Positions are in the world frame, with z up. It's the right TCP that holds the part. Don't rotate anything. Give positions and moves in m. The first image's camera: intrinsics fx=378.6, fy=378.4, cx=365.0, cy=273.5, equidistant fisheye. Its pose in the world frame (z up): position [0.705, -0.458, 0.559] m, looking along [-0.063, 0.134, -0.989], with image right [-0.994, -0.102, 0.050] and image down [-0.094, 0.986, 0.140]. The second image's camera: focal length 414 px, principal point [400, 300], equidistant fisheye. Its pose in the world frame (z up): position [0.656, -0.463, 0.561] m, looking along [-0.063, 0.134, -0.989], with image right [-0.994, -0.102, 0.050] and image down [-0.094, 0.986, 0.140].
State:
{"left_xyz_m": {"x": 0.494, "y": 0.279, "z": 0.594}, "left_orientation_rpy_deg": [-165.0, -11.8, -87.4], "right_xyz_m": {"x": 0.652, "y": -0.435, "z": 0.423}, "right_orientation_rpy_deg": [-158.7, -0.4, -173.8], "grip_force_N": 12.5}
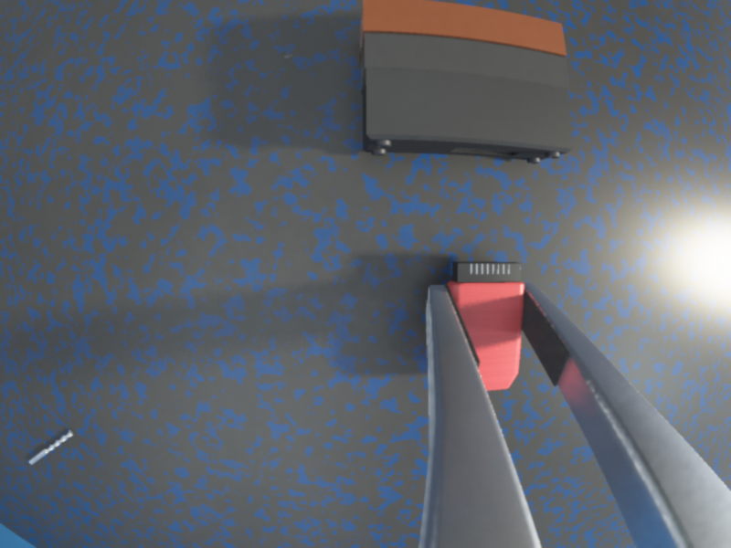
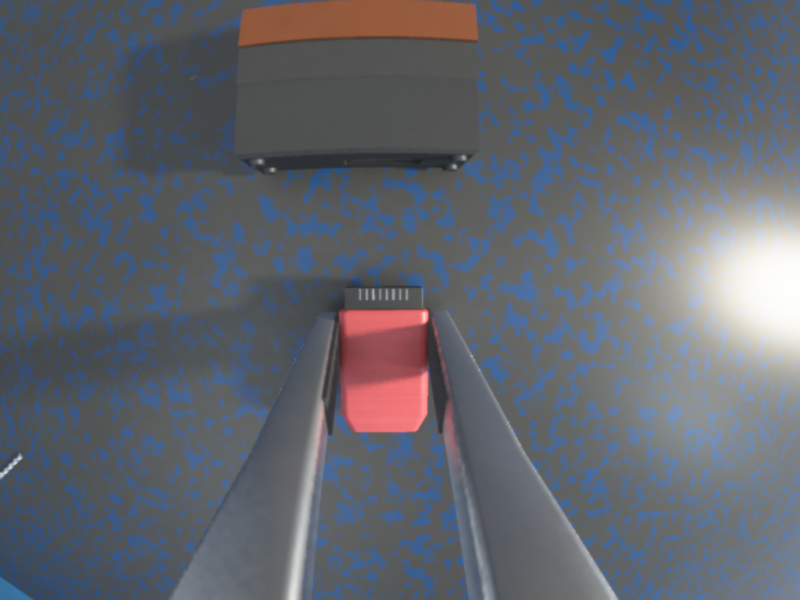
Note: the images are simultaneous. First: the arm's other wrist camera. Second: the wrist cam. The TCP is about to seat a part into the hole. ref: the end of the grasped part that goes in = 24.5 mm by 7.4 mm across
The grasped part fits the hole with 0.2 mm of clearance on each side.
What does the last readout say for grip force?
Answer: 12.5 N
